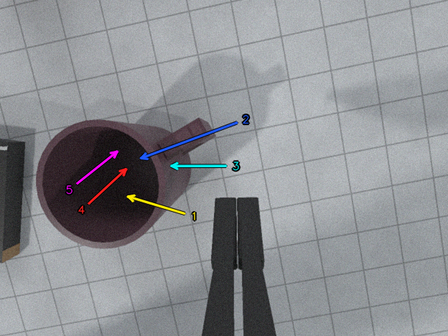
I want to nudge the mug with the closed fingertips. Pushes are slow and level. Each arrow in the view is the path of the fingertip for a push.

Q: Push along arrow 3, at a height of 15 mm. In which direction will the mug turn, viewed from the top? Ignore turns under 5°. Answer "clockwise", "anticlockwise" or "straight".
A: straight
